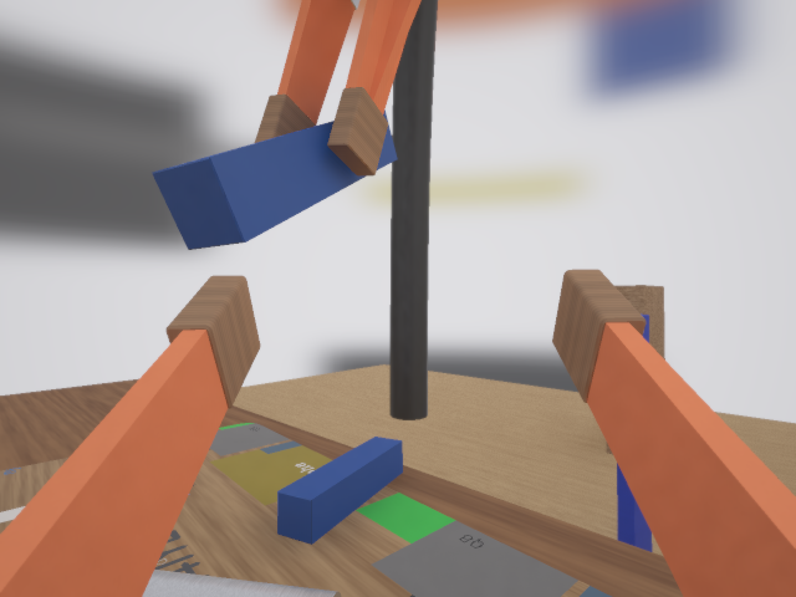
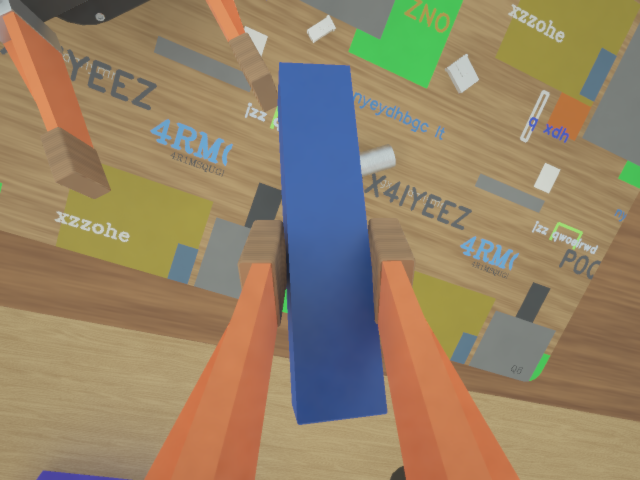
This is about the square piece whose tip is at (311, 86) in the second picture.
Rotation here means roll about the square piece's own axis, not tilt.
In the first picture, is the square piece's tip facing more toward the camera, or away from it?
Toward
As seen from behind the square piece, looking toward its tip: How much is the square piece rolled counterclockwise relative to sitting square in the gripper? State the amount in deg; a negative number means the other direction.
-9
